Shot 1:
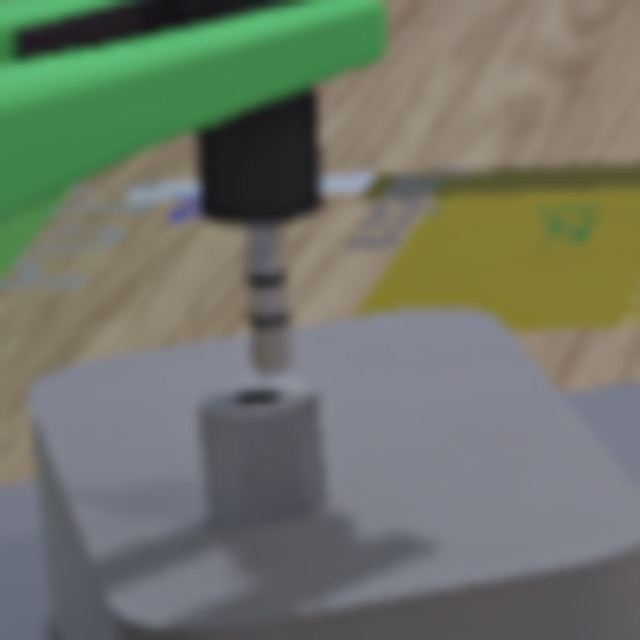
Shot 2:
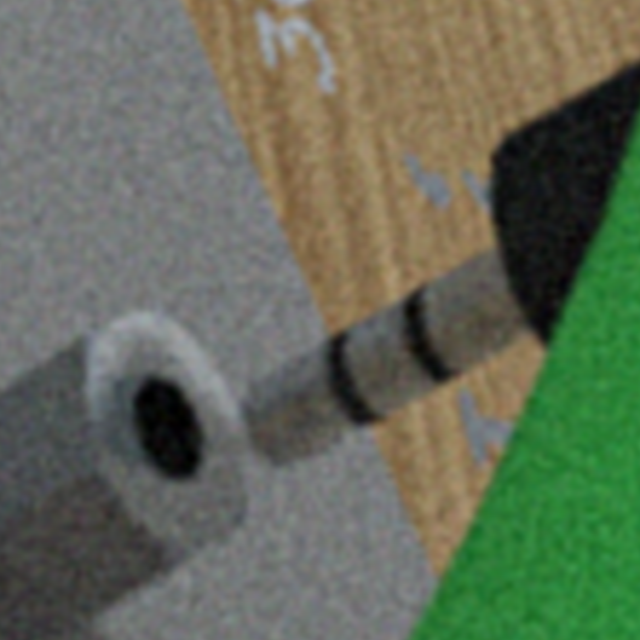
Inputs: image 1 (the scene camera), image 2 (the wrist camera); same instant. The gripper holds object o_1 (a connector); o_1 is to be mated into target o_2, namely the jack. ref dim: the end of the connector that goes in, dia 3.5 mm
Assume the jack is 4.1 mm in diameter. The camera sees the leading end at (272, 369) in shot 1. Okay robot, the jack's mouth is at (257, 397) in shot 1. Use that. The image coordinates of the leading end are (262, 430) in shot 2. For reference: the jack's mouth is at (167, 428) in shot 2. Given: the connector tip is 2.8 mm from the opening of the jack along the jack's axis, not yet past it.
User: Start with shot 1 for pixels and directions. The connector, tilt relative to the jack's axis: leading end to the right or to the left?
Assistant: Left
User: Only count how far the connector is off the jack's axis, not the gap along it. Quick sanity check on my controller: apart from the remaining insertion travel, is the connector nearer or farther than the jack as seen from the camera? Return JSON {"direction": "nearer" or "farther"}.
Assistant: {"direction": "nearer"}
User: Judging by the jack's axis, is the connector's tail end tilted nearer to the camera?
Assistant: Yes
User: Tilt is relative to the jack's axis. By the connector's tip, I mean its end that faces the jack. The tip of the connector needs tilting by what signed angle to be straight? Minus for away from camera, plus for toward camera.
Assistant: +2.9°
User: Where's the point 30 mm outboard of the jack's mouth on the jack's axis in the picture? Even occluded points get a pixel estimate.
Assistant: (221, 47)
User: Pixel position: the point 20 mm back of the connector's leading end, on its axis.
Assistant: (257, 138)
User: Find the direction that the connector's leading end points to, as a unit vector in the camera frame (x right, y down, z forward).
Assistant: [0.02, 0.97, 0.24]
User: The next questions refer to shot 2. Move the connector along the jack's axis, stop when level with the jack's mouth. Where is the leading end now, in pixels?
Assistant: (205, 466)
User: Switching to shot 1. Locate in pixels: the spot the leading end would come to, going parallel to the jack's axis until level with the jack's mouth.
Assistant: (275, 401)
